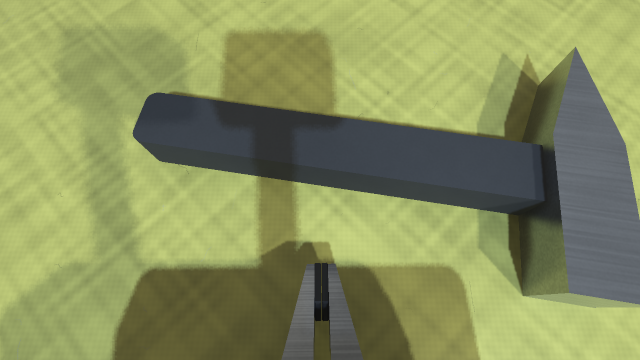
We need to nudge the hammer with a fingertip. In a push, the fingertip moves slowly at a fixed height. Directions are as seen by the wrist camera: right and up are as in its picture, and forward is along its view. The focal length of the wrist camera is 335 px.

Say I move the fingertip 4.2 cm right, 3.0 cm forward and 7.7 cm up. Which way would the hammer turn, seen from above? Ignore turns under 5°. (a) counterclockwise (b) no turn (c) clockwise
c
